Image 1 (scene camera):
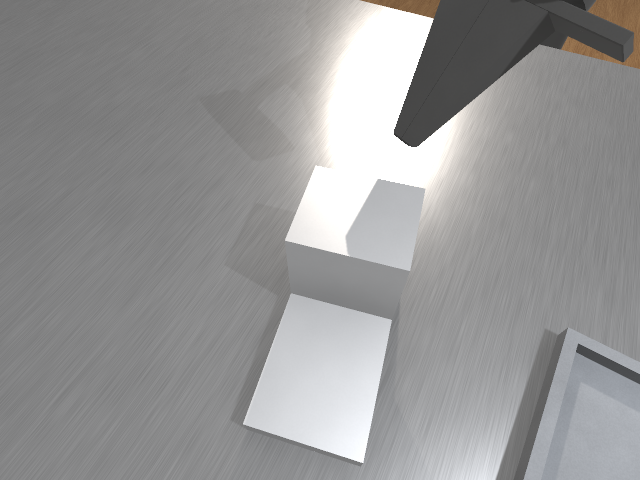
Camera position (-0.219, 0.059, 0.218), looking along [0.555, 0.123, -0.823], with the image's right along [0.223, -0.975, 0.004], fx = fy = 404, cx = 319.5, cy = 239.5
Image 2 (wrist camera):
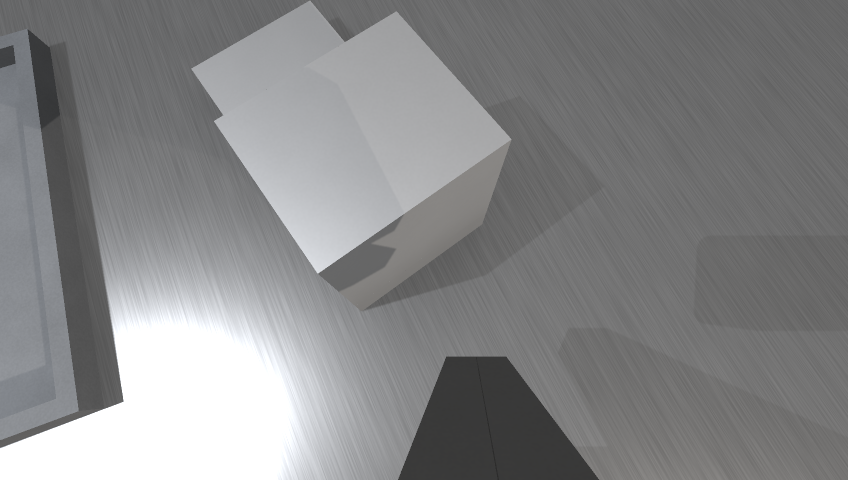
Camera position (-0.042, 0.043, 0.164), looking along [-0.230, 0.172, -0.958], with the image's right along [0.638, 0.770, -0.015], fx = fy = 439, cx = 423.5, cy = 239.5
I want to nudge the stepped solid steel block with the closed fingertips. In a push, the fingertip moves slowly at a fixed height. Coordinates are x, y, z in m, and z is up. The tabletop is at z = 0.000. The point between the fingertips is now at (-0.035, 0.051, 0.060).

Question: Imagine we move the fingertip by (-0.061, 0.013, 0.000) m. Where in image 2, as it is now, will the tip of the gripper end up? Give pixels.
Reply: (359, 152)

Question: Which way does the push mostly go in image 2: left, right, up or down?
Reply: up

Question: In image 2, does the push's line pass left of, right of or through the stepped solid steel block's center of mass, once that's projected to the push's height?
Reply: Through it

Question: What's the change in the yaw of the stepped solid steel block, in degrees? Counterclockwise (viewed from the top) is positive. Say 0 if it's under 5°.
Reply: 0

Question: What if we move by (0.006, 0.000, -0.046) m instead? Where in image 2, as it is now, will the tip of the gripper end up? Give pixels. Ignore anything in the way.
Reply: (474, 386)

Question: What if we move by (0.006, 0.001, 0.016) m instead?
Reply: (508, 388)
